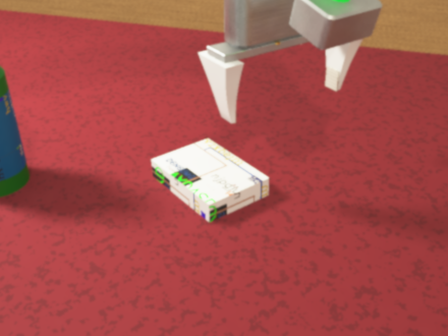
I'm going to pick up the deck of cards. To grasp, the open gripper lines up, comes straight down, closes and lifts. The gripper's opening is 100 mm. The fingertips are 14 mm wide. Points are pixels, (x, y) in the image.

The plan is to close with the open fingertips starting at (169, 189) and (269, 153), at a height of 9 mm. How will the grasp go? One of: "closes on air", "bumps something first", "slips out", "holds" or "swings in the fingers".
holds
